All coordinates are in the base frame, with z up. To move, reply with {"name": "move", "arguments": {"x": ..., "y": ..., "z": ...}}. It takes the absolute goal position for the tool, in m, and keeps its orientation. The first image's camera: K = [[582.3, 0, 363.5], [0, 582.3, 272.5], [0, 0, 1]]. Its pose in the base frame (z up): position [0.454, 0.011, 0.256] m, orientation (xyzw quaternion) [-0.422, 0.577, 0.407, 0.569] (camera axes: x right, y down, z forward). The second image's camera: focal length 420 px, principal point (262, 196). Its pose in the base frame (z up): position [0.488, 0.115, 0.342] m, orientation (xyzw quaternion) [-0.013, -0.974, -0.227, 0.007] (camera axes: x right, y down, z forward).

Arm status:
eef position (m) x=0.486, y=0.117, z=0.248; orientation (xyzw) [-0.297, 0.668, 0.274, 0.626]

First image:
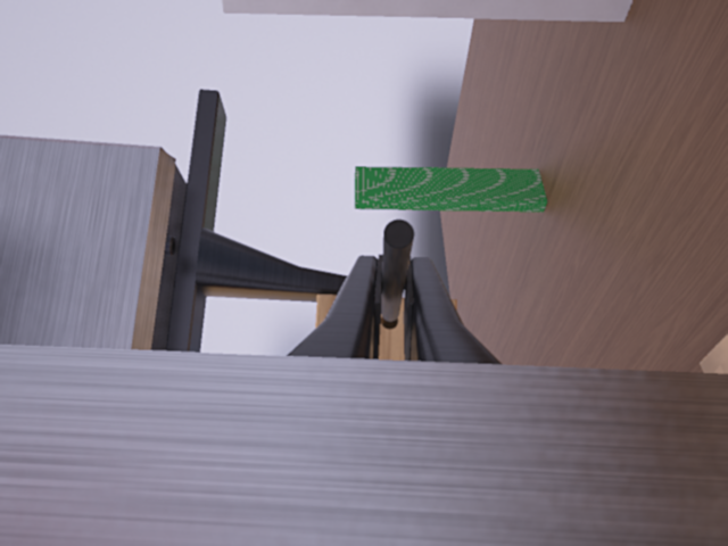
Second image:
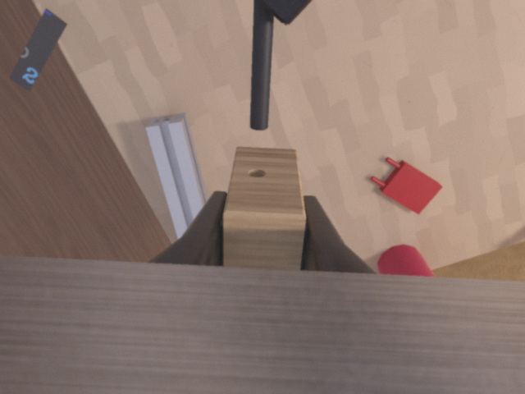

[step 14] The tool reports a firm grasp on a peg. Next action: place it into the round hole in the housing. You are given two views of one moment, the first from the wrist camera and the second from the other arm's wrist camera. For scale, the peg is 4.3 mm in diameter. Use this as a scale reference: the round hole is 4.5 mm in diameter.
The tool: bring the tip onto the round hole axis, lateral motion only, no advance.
{"name": "move", "arguments": {"x": 0.486, "y": 0.117, "z": 0.248}}
